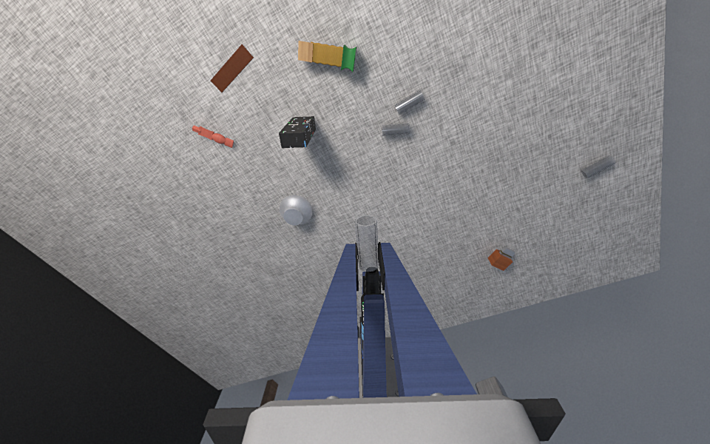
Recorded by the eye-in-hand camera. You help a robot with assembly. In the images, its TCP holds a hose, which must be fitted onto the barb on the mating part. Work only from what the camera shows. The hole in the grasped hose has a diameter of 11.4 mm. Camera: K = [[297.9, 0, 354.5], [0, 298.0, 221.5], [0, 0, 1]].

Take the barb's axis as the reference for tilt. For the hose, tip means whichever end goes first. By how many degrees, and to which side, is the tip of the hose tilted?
3° to the right
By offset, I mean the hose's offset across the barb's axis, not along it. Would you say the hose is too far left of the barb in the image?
Yes
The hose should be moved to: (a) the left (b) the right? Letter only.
b
